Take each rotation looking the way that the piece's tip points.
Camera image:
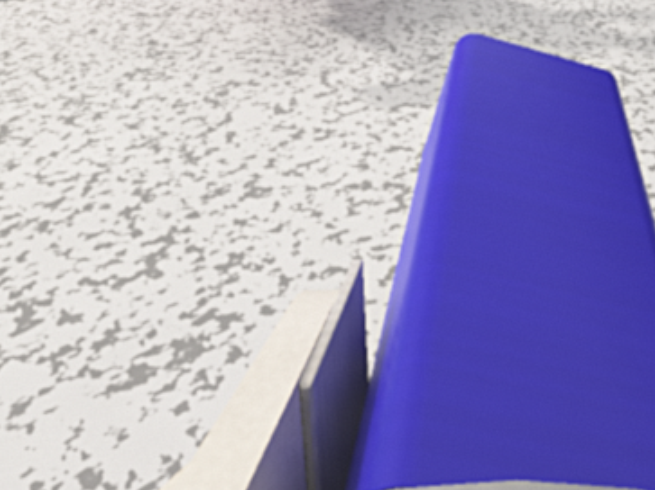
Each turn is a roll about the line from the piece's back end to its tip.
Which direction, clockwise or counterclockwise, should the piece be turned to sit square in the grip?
counterclockwise
